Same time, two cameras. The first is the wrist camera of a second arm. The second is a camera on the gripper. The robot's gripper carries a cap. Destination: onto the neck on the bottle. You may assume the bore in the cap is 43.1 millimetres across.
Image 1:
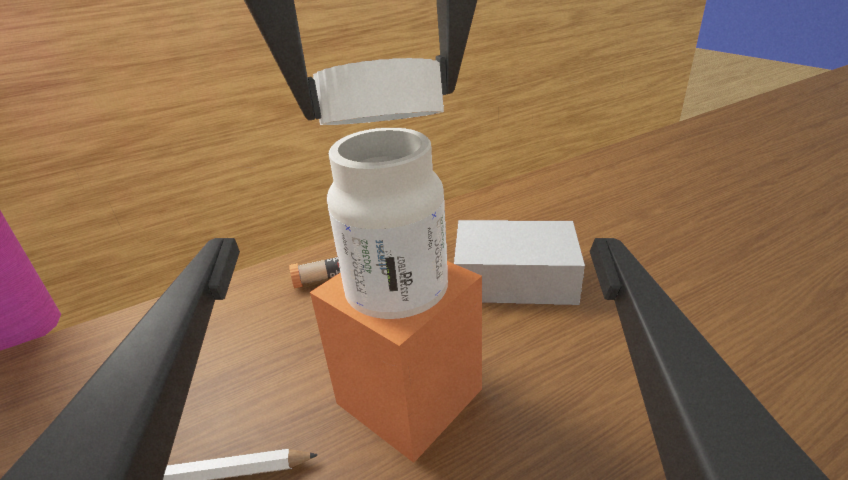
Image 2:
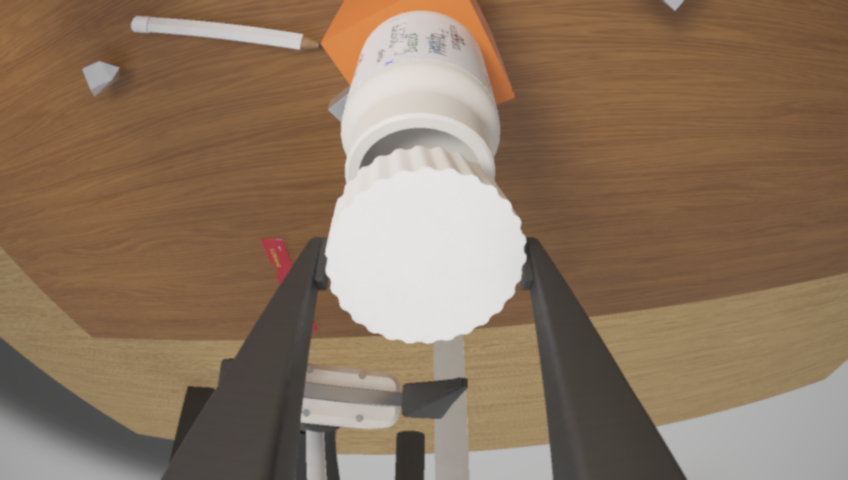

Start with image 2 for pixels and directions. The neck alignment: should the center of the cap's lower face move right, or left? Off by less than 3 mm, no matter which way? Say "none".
none

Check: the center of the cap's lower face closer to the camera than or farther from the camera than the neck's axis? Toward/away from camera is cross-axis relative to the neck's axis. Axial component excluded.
farther

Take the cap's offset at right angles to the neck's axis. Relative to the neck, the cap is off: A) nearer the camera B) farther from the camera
B

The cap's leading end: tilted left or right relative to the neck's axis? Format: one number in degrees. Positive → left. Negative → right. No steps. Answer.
5

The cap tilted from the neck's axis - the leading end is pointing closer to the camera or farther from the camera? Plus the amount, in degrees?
farther, 21°

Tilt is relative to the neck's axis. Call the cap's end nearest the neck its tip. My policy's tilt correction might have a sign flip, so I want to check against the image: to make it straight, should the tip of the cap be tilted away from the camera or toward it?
The tip should be tilted toward the camera.
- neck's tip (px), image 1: [379, 145]
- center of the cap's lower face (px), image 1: [382, 118]
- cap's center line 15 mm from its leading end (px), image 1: [377, 77]
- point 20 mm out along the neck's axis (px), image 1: [373, 96]
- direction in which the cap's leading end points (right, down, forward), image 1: [0.10, 0.97, 0.20]
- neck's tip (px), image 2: [420, 179]
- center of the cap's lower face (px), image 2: [421, 232]
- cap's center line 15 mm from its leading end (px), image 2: [426, 259]
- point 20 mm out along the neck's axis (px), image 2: [419, 231]
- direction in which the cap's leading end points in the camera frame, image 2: [-0.10, -0.45, 0.89]
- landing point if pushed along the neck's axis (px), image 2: [421, 198]
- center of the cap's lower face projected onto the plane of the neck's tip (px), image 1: [385, 151]
